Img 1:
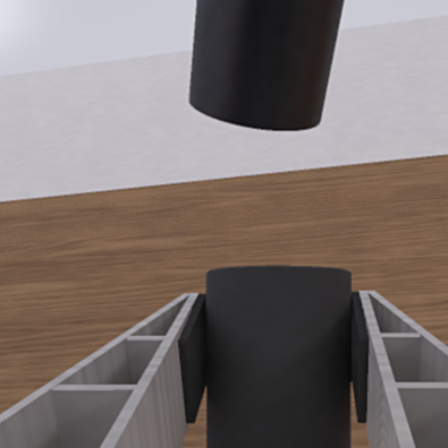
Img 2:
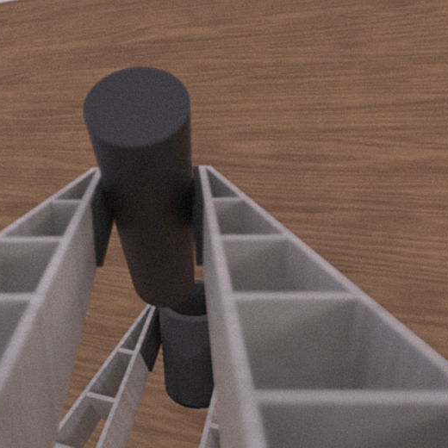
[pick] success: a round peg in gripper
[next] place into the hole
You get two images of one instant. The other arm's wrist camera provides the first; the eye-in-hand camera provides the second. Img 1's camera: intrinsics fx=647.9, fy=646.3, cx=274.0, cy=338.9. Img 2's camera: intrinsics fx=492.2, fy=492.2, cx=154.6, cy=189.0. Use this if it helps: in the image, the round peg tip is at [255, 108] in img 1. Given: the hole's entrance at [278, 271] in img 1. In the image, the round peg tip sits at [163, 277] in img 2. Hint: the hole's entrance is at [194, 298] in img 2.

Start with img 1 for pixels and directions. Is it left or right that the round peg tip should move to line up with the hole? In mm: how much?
4.0 mm right
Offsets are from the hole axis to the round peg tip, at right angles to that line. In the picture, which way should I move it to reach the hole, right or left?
right
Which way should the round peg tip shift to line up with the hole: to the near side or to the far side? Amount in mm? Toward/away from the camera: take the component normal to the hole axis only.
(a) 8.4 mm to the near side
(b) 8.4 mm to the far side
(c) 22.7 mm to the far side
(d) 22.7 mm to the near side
c
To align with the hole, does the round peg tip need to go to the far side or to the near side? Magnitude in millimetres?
22.7 mm to the far side
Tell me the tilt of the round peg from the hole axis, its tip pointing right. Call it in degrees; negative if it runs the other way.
-9
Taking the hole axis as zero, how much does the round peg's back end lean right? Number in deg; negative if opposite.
9
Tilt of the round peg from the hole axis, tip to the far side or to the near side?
Far side
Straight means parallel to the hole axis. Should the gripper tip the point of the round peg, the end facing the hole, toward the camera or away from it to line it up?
Toward the camera
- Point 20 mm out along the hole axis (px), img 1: [278, 165]
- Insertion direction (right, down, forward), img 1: [0.00, 1.00, 0.02]
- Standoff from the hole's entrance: 23.2 mm
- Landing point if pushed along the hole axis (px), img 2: [167, 335]
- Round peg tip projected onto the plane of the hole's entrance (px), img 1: [255, 259]
